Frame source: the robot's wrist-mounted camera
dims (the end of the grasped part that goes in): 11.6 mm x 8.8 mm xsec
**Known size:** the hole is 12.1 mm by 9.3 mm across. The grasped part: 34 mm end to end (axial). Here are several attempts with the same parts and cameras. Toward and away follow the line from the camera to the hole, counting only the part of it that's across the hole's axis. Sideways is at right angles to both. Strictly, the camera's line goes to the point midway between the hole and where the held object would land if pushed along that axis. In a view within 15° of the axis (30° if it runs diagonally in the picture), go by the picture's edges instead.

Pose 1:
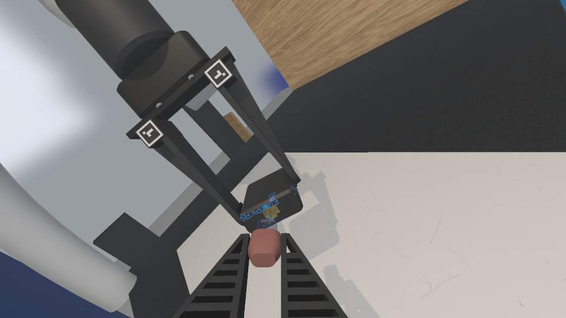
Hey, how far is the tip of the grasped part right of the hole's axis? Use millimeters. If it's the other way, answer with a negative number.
-2.3
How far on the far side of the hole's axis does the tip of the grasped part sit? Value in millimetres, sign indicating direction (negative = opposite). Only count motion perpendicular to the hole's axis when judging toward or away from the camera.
-5.7
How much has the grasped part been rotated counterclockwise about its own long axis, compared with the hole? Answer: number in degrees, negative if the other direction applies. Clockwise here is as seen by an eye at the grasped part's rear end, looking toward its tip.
-26.3
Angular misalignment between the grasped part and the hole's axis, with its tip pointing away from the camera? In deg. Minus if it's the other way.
-0.1
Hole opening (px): (270,211)
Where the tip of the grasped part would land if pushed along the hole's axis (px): (267,204)
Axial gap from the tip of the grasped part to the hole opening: 27.0 mm

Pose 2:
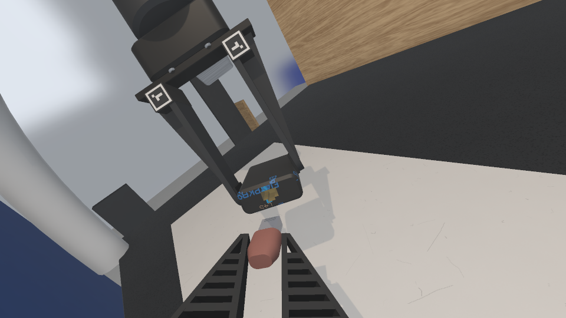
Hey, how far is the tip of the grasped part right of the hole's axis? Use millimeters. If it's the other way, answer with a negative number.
3.7
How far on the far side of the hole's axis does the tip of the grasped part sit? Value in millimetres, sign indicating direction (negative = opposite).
6.5
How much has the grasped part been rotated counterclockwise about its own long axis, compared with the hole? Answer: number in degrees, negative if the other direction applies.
-0.8
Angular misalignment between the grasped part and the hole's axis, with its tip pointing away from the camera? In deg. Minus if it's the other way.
-3.5
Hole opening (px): (269,194)
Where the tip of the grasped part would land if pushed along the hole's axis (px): (273,202)
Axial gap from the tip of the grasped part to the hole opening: 27.1 mm

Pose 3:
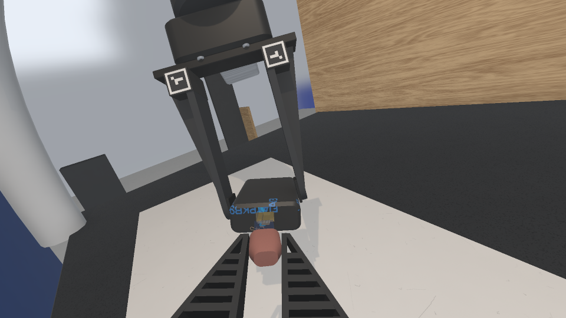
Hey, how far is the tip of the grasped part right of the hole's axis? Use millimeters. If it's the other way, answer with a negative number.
0.2
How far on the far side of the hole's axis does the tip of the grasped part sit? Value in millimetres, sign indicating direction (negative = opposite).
1.5
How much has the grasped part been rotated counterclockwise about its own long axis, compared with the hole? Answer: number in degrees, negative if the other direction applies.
-1.5
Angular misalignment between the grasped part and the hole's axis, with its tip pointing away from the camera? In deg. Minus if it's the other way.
1.2
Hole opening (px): (265,217)
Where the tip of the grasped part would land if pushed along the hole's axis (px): (265,219)
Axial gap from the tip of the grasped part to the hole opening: 8.4 mm

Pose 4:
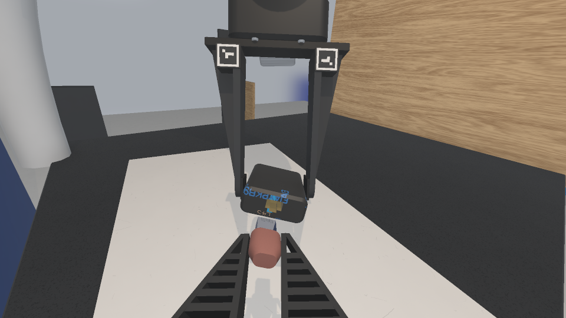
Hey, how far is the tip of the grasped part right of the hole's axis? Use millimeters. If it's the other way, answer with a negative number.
-4.3
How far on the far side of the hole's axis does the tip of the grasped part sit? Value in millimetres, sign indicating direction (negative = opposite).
2.7
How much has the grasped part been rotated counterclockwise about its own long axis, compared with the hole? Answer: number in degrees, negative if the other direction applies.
-2.2
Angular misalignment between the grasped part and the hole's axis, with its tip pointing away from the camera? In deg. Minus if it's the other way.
-0.2
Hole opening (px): (274,205)
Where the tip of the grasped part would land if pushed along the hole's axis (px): (267,207)
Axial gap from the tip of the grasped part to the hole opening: 20.6 mm

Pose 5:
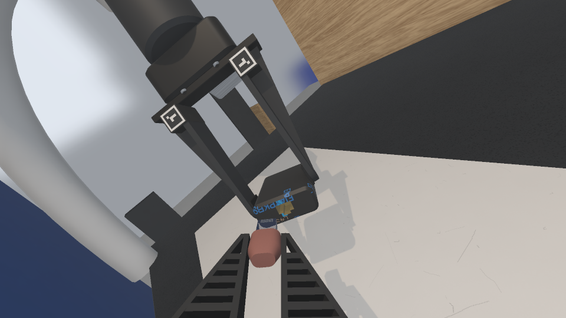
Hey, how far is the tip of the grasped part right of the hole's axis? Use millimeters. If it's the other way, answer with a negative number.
-9.7
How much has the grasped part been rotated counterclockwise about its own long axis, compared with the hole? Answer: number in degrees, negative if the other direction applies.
-17.6
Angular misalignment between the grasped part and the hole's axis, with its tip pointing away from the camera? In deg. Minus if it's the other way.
1.9
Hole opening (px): (284,207)
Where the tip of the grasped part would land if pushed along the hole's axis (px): (271,206)
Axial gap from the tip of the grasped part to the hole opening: 23.7 mm

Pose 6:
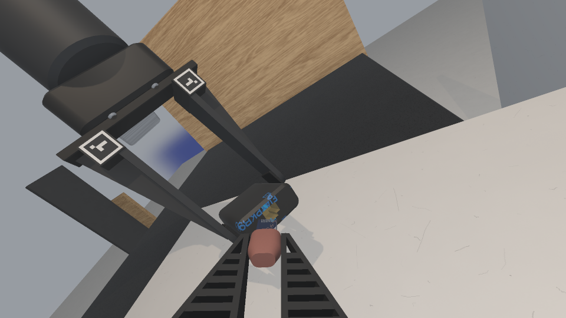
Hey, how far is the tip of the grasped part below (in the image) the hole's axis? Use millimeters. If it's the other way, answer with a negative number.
8.2
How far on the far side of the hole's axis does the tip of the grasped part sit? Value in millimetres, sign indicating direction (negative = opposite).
-5.2
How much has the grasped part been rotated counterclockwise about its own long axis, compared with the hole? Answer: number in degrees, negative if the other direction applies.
-29.4
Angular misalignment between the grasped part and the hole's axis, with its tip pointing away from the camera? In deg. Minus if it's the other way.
19.8
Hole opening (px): (271,211)
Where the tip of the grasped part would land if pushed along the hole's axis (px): (261,220)
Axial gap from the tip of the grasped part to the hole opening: 11.3 mm

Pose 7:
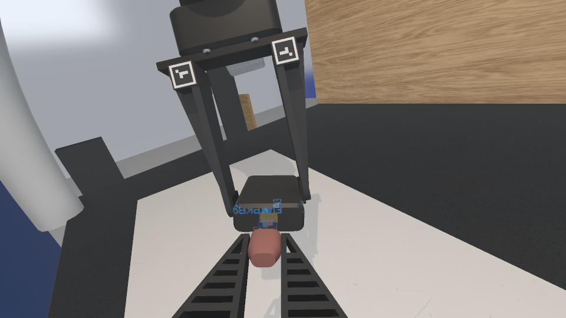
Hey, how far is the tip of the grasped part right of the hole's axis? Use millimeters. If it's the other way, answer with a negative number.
0.0
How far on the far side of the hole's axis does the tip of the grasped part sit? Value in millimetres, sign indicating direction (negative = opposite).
0.0
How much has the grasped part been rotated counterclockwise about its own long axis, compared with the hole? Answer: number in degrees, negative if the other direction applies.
0.0
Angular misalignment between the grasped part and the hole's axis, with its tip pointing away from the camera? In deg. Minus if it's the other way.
0.0
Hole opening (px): (268,217)
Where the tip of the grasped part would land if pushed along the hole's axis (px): (268,217)
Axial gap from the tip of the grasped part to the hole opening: 7.5 mm

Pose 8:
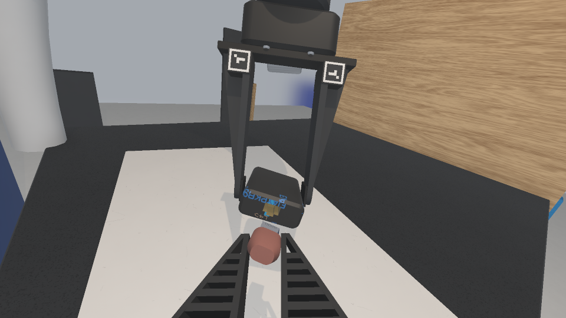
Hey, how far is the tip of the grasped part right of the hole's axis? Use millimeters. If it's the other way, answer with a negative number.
-0.4
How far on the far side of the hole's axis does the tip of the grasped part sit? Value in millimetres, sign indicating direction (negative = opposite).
1.8
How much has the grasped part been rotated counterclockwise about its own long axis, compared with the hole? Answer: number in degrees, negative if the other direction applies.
-4.2
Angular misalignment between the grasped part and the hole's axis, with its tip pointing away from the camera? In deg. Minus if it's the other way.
10.9
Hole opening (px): (271,209)
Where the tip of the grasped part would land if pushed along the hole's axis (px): (271,211)
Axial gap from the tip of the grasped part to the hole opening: 24.2 mm
